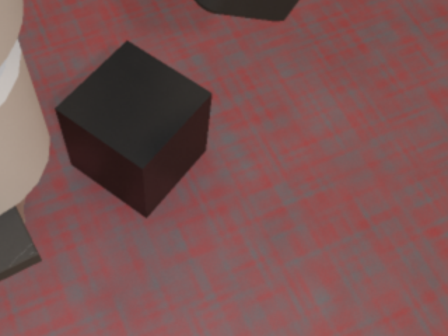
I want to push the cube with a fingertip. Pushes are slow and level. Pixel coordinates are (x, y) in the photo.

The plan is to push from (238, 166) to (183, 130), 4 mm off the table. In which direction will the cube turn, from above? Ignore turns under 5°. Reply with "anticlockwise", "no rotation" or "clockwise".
anticlockwise

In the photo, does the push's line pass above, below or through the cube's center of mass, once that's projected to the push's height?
Above it

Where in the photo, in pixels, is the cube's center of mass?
(137, 131)

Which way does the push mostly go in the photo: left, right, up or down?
left
